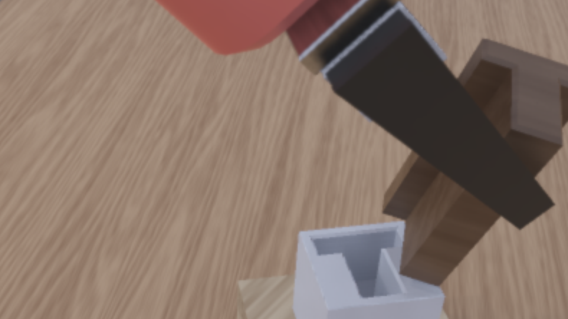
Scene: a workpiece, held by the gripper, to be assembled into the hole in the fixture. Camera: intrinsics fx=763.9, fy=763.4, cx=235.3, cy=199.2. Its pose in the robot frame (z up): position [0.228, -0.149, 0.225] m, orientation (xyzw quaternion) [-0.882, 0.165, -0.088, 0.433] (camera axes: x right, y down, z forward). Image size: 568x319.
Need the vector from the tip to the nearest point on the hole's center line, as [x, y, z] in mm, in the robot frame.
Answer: [-18.7, 3.8, 0.0]
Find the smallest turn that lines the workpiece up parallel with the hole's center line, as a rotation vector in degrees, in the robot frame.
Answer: [-20, -4, 0]
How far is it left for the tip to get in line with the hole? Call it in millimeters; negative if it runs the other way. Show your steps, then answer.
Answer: Tip at (421, 244), hole at (368, 261)
Gap along the axis ≈ 5.5 mm
Pushed straight in, it lands at (418, 256)
Its miss has a component of 48.5 px right
Scale that way ≈ 2.83 px/mm
Offset = 48.5 / 2.83 = 17.1 mm
So: +17.1
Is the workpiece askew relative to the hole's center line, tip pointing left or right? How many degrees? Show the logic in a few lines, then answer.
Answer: Tip at (421, 244)
50 mm back along its center line: (486, 159)
If it were straight, that would be at (446, 125)
The difference has a component of 44.1 px right
At about 3.32 px/mm, that's 44.1 / 3.32 = 13.3 mm
Its rear end leans asin(13.3 / 50) = 15° that way, so its tip points left
So: left, 15°
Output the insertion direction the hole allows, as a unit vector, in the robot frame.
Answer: [0.00, 0.00, -1.00]
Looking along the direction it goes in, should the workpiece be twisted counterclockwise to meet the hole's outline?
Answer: Yes.
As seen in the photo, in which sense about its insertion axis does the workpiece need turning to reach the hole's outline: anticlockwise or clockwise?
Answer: anticlockwise
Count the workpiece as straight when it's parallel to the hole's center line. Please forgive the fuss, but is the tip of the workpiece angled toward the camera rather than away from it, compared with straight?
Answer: No
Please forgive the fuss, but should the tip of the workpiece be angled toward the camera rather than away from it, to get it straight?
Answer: Yes
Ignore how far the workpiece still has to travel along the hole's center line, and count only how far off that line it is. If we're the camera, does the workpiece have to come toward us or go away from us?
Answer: toward us
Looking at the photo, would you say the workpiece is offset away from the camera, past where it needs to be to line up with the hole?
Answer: Yes
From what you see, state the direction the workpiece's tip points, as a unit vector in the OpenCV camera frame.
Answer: [-0.20, 0.56, 0.80]
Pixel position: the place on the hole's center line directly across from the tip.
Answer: (370, 250)
